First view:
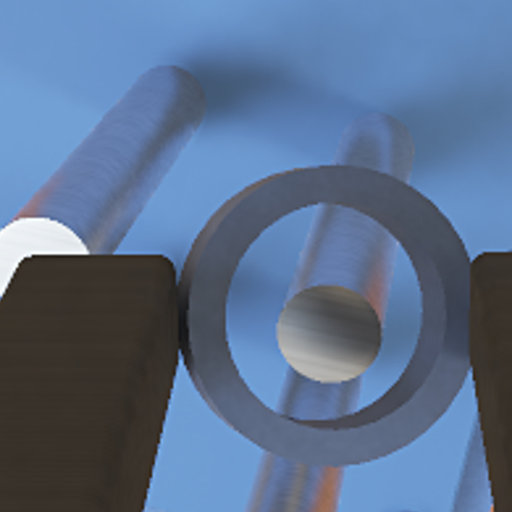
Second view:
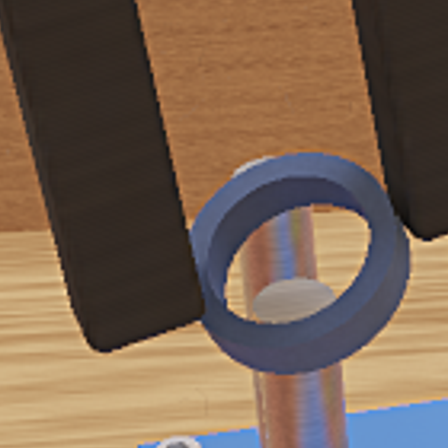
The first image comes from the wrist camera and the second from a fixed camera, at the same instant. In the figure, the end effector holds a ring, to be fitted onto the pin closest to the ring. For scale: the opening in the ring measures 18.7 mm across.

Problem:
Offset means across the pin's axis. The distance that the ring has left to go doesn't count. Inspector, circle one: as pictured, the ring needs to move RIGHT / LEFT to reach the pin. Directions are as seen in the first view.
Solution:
Right
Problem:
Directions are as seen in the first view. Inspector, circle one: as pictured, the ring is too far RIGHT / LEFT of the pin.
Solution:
Left
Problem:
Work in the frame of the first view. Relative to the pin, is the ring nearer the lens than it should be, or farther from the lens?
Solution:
Nearer
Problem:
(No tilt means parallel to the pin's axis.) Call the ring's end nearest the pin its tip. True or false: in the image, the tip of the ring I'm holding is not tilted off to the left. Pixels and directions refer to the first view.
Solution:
False
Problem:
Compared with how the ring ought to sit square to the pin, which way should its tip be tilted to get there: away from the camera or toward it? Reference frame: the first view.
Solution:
Toward it
